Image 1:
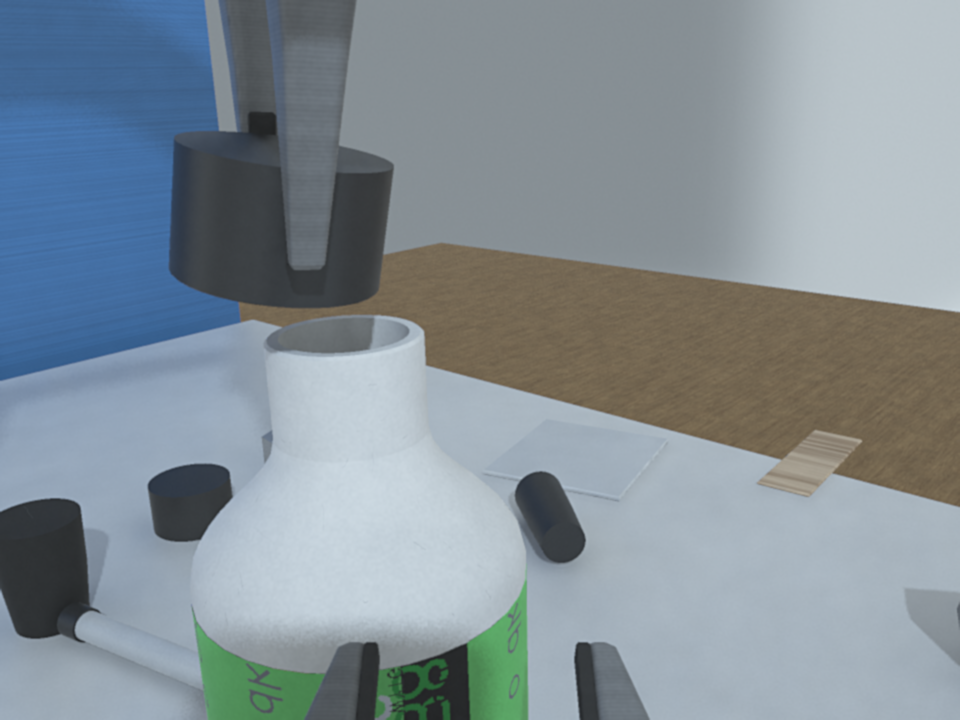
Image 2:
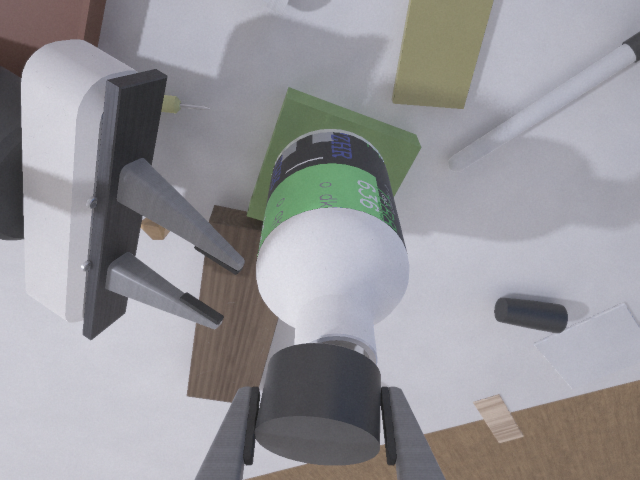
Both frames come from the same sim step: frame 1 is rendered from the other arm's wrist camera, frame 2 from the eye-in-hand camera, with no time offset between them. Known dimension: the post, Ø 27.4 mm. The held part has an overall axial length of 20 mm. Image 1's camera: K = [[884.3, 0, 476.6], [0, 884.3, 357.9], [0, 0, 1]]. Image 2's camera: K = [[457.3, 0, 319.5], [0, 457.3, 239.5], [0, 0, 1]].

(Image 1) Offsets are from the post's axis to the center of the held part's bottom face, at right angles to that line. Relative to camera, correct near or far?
Far
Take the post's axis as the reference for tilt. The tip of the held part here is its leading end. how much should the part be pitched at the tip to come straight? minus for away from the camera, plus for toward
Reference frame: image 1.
+4.4°
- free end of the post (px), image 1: (344, 334)
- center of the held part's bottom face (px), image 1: (276, 276)
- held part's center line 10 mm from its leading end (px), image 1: (281, 214)
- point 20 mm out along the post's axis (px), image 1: (335, 217)
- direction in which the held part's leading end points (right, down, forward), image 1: [-0.15, 0.93, 0.33]
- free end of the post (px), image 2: (335, 363)
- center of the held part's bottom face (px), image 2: (324, 372)
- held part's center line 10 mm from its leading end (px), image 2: (320, 406)
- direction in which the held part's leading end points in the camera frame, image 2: [0.10, -0.72, 0.69]
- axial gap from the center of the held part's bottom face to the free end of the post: 12.0 mm
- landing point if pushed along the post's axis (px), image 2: (323, 340)
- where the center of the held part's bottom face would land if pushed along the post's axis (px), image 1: (283, 348)
